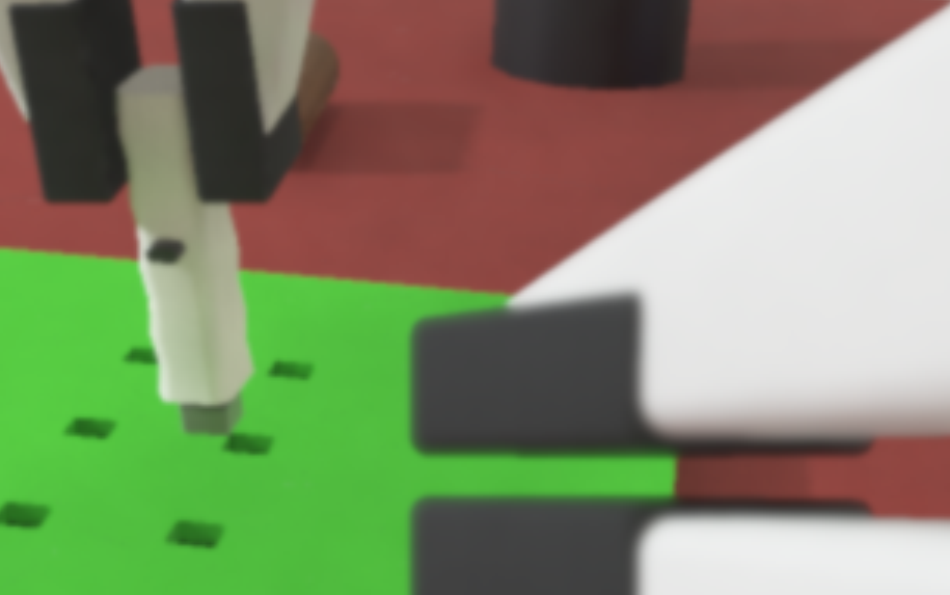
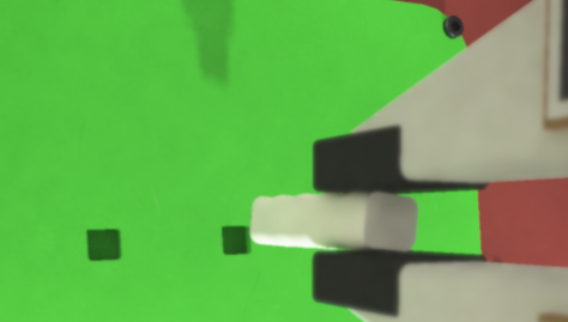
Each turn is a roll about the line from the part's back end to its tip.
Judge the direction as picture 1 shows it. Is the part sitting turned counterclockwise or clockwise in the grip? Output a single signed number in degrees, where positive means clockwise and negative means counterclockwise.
6
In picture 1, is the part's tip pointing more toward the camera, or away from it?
Away
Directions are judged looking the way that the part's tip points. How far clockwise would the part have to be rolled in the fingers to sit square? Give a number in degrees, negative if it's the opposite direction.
-6
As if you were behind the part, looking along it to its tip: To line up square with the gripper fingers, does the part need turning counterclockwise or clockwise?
Counterclockwise
